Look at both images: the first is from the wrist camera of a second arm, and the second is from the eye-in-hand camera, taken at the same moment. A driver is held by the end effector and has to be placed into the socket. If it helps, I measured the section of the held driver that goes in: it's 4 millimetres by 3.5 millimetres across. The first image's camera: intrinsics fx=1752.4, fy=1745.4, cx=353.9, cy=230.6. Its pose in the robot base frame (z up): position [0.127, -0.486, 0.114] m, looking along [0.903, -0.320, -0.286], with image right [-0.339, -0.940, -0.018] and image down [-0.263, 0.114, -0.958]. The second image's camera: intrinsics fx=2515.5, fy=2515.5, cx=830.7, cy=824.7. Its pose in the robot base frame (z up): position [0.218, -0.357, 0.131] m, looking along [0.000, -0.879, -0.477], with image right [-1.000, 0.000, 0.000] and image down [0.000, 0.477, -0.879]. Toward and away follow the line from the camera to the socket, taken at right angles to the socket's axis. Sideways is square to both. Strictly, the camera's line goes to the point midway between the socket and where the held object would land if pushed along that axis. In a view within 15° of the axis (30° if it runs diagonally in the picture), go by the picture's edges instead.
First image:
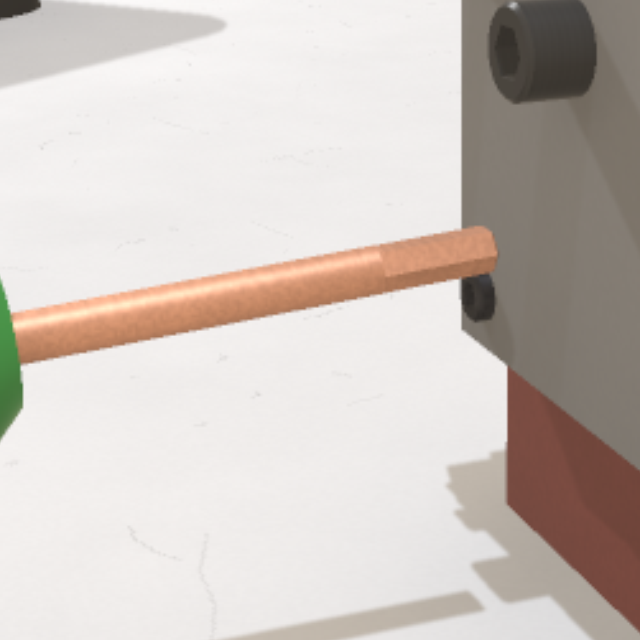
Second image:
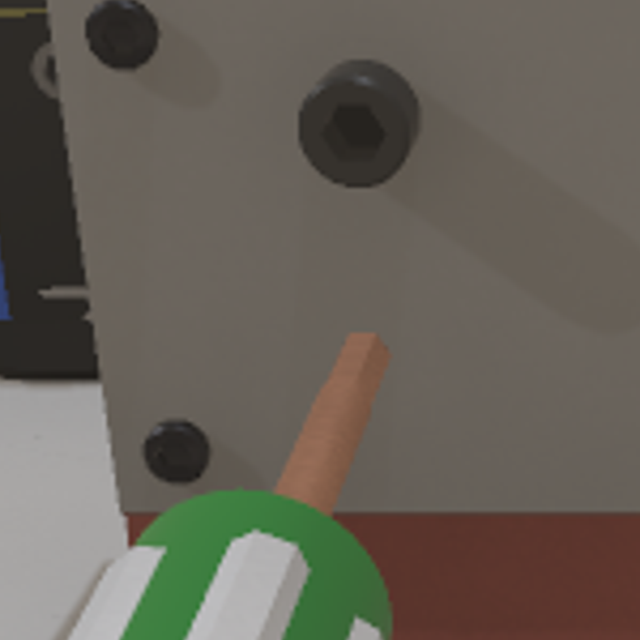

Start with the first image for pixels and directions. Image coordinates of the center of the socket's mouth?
(507, 52)

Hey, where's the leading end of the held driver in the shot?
(490, 248)

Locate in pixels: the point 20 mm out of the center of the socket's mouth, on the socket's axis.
(266, 74)

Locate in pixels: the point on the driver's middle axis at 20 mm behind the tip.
(257, 292)

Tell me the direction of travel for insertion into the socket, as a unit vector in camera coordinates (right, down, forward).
[0.94, -0.11, 0.32]

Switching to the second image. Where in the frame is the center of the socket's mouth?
(353, 133)

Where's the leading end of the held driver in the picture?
(365, 353)

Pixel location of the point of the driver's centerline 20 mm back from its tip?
(320, 461)

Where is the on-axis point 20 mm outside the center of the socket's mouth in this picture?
(302, 204)

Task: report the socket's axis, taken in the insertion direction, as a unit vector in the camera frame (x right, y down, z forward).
[0.00, -0.48, 0.88]

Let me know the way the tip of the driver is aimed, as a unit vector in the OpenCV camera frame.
[0.00, -0.53, 0.85]

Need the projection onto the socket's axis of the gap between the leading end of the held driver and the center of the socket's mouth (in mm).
1.3

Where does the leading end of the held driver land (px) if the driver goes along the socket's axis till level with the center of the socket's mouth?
(368, 348)

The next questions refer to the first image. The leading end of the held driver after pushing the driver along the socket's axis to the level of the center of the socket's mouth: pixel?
(504, 246)

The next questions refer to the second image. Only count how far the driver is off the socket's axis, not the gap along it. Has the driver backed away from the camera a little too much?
Yes

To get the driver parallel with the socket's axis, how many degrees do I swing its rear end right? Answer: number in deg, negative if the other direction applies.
-2.0

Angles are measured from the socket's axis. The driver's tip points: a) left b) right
a

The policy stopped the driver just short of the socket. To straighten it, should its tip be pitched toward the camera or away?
Its tip should be pitched away from the camera.

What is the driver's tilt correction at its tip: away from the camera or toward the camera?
The tip needs 3.0° away from the camera.
